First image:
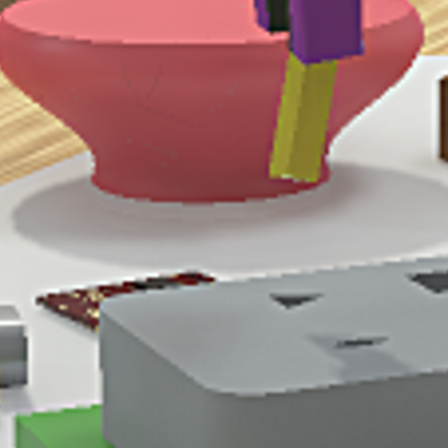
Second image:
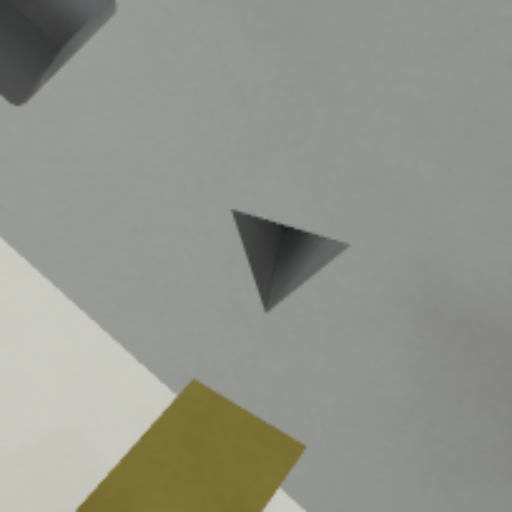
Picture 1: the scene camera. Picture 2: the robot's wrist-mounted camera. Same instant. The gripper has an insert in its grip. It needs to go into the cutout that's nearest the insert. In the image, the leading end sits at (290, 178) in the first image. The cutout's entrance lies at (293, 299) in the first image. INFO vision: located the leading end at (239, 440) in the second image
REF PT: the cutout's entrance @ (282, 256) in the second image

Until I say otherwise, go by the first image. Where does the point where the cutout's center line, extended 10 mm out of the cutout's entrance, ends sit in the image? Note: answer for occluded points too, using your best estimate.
(292, 241)
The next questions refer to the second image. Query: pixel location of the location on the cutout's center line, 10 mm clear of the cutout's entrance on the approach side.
(265, 334)
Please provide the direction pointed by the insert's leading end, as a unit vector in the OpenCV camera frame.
[0.48, -0.24, 0.84]
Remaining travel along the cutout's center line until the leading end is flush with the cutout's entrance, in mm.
20.7 mm
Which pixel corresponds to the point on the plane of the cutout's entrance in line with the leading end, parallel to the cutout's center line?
(279, 258)
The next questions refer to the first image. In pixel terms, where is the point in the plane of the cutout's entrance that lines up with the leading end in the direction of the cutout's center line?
(292, 299)
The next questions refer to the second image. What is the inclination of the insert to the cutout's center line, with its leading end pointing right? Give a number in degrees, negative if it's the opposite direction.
+18
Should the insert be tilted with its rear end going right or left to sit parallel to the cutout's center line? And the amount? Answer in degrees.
18° right
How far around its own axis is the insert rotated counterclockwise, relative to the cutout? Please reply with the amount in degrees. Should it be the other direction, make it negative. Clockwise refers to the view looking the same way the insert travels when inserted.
-1
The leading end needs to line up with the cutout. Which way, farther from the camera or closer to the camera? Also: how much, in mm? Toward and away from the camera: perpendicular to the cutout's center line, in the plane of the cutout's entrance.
0.3 mm closer
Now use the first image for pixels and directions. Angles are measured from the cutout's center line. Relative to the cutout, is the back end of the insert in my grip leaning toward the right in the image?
Yes
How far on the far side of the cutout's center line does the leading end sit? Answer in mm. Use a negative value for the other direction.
+0.3
